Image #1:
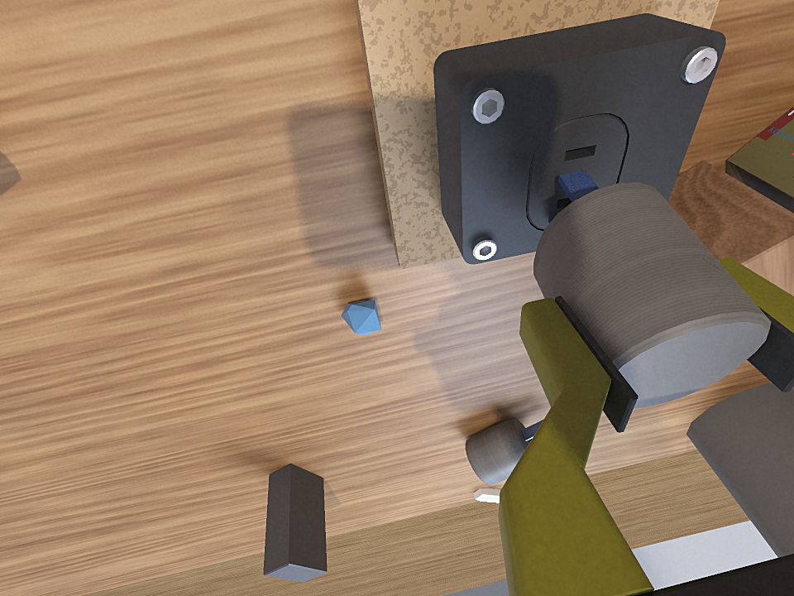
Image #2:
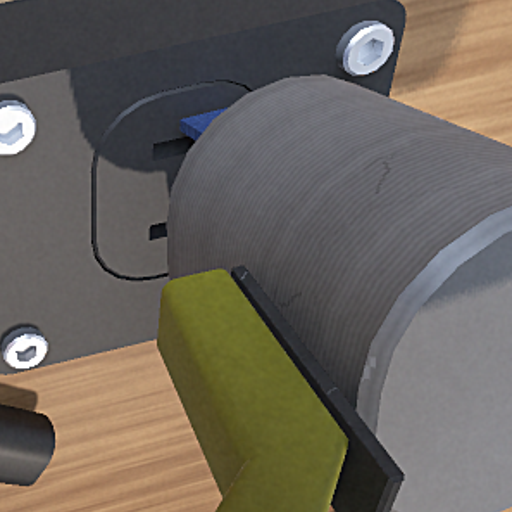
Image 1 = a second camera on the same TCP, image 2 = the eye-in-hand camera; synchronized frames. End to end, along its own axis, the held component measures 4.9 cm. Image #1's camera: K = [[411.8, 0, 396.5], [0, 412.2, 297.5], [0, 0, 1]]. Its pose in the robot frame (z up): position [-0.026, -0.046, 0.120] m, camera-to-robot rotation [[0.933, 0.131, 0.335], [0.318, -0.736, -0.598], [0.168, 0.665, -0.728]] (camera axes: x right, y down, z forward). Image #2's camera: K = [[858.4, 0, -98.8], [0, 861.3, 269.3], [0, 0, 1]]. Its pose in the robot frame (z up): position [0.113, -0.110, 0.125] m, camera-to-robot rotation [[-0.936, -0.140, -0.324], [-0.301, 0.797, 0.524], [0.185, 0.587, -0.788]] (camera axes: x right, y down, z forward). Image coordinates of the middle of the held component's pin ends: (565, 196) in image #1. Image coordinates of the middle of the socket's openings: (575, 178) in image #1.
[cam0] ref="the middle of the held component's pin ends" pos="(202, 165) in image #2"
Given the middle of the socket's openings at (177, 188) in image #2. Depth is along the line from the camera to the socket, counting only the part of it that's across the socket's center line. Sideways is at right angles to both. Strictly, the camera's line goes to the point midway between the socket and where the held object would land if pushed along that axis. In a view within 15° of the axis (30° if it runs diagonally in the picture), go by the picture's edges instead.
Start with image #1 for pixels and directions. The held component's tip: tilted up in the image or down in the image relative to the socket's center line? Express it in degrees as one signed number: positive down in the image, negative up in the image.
-8
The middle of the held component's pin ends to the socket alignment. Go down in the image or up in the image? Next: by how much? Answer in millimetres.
4.3 mm up
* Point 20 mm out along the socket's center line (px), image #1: (622, 222)
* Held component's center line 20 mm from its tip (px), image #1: (601, 254)
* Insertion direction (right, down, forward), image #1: [-0.17, -0.66, 0.73]
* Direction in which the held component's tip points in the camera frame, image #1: [-0.14, -0.77, 0.62]
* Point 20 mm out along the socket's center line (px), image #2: (254, 278)
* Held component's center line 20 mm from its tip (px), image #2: (296, 229)
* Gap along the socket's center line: 1.3 mm
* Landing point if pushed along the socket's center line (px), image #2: (197, 160)
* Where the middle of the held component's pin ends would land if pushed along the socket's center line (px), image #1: (562, 193)
